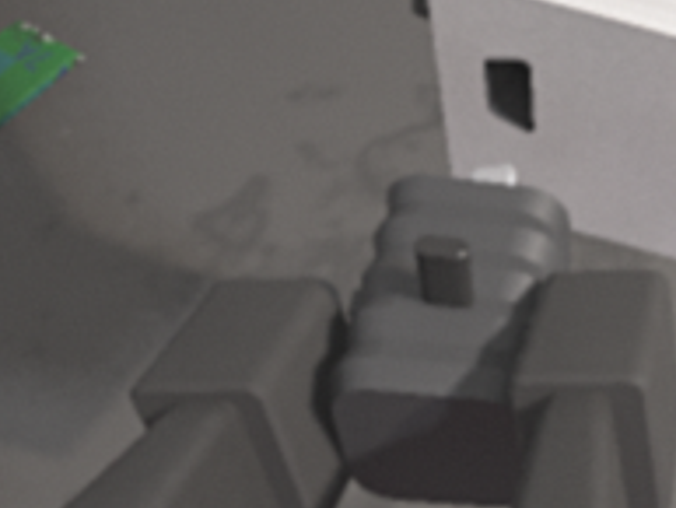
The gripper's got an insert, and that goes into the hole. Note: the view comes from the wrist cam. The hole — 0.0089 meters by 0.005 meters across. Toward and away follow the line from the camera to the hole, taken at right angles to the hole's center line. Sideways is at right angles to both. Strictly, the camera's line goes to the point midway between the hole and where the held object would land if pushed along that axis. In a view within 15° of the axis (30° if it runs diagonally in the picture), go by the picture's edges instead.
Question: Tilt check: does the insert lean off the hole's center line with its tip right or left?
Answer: Left
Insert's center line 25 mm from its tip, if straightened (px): (376, 392)
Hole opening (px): (509, 92)
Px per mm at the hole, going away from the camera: 7.3
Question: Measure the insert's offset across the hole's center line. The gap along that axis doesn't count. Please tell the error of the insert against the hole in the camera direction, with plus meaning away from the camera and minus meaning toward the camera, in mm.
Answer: +1.6 mm
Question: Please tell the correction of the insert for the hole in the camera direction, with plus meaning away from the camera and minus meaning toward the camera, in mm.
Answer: -1.6 mm
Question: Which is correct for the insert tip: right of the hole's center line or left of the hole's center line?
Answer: Right
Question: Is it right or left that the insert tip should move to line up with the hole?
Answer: Left
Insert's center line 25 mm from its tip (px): (448, 403)
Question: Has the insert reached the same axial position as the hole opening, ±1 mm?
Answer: No
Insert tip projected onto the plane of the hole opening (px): (535, 123)
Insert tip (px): (496, 189)
